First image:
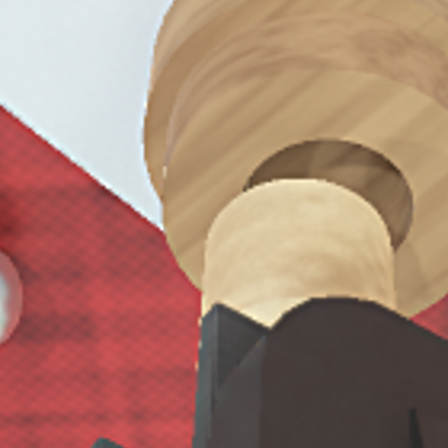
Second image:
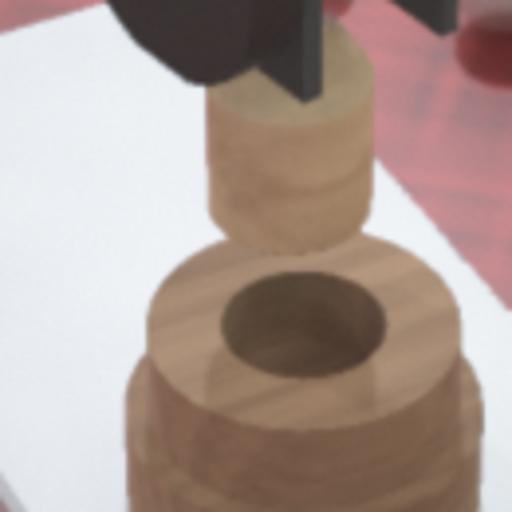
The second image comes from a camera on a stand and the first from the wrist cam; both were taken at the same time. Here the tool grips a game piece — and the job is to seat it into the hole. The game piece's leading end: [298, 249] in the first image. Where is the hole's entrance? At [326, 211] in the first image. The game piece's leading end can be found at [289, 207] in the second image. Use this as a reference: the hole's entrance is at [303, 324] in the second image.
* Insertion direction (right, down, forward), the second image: [-0.02, 0.76, 0.65]
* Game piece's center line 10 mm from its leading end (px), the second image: [289, 107]
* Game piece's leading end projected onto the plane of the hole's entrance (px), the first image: [298, 176]
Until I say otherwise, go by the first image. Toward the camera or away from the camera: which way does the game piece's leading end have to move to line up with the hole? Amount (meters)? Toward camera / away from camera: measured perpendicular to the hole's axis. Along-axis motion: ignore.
Away, 0.003 m
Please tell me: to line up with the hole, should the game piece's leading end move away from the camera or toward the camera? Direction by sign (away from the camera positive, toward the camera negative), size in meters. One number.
0.003
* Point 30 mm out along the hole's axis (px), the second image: [303, 20]
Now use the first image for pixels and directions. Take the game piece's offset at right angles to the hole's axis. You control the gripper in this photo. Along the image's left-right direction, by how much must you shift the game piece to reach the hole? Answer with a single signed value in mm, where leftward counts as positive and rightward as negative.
-2 mm
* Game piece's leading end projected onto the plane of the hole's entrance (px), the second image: [290, 293]
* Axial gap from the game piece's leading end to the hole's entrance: 0.009 m
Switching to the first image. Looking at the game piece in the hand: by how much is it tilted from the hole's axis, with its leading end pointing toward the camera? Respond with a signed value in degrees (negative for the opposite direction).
0.0
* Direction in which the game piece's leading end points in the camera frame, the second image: [-0.02, 0.76, 0.65]
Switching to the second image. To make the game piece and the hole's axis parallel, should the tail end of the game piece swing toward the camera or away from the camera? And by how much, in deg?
0.0°
